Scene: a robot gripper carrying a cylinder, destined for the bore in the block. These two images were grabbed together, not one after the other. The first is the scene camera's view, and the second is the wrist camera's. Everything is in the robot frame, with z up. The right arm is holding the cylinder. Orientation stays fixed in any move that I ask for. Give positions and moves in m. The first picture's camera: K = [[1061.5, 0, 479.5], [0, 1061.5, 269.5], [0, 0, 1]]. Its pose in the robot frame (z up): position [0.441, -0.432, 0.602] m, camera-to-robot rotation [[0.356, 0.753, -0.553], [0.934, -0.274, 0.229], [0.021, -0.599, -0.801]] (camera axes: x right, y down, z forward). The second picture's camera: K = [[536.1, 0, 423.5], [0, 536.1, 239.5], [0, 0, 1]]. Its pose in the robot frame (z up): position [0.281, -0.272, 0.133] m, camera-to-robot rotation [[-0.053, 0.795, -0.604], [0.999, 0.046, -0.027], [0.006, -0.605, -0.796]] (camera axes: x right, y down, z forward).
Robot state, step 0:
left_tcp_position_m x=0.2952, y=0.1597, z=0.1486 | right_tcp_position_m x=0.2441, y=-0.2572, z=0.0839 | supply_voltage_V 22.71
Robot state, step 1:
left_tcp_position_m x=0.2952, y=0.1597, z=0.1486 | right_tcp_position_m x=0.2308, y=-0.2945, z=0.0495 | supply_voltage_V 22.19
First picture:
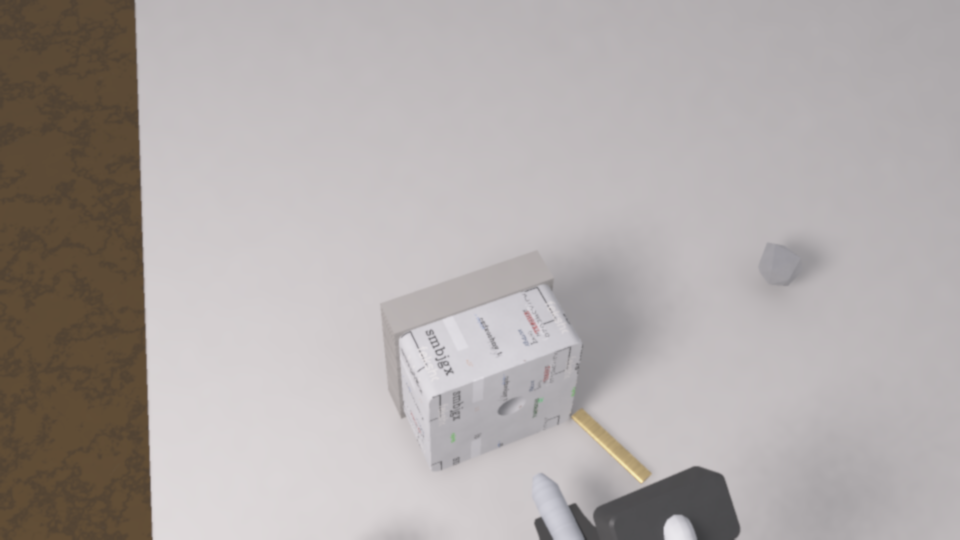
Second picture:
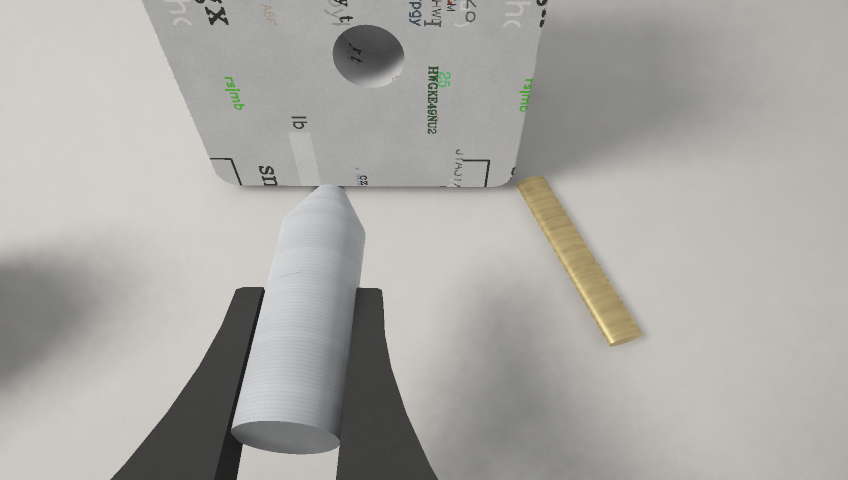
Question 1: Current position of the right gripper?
x=0.2308, y=-0.2945, z=0.0495

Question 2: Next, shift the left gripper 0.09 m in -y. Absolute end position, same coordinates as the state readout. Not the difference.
x=0.2952, y=0.0697, z=0.1486

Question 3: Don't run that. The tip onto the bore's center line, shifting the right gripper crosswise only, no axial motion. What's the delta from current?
x=-0.0002, y=0.0049, z=0.0013
